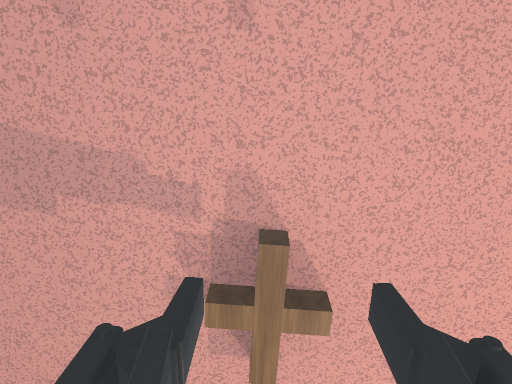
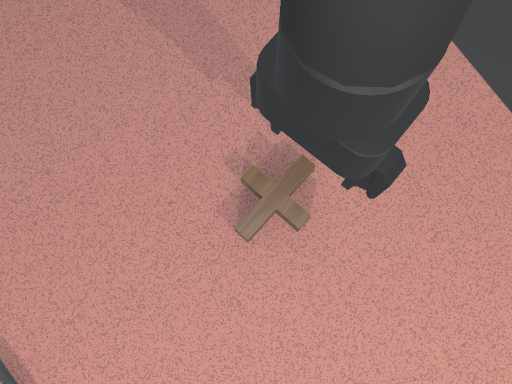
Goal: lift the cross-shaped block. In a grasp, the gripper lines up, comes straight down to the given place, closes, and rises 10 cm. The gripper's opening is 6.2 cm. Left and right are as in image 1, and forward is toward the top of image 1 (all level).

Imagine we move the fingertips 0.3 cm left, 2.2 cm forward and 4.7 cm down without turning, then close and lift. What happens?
The fingers miss it, and close on air.

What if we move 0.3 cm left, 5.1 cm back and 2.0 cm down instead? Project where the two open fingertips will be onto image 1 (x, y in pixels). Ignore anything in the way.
(209, 363) and (340, 367)

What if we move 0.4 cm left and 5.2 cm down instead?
(214, 236) and (333, 240)

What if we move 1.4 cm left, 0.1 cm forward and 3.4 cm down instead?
(186, 250) and (317, 254)

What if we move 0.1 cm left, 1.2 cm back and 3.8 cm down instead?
(216, 271) and (342, 275)

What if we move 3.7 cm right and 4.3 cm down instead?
(292, 245) and (419, 249)

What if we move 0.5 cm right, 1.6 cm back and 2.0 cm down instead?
(223, 302) and (363, 306)
